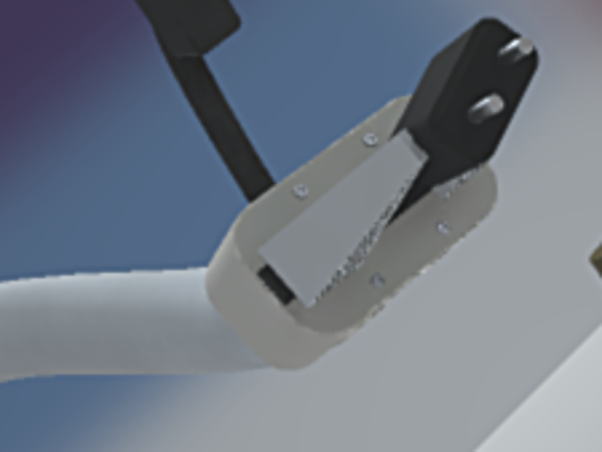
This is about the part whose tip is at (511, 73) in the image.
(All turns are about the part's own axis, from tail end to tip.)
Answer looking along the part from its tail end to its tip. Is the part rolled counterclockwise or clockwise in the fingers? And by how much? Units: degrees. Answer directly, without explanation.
23 deg clockwise

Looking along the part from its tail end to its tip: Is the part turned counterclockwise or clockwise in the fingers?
Clockwise

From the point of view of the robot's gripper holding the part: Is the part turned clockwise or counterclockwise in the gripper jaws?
Clockwise

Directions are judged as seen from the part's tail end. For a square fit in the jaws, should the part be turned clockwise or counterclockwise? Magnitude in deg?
23 deg counterclockwise
